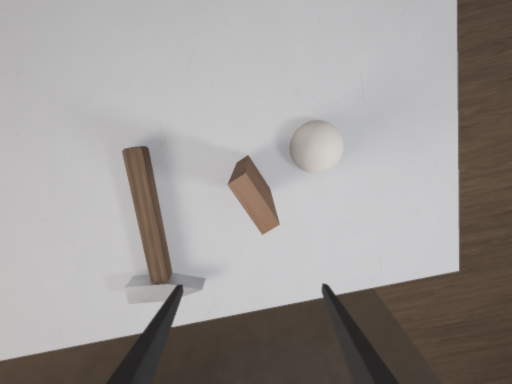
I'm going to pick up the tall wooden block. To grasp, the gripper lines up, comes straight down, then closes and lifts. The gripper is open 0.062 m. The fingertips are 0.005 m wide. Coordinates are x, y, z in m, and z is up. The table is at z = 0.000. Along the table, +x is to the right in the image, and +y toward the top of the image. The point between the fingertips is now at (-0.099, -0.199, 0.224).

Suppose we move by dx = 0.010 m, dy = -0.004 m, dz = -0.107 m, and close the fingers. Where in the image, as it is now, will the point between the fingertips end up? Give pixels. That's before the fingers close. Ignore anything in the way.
(264, 213)

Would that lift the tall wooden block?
Yes

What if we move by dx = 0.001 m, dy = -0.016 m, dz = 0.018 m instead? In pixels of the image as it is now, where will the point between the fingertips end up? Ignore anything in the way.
(255, 351)

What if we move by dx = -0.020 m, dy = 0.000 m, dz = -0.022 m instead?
(215, 262)

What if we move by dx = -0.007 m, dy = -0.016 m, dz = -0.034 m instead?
(240, 274)

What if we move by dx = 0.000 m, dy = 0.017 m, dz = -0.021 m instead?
(252, 233)

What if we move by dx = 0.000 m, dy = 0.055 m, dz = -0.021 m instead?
(252, 158)

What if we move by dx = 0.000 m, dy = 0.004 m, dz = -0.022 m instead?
(252, 255)

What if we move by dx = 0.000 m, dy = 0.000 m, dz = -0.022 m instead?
(252, 262)

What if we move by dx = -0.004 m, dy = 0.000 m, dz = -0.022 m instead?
(245, 261)
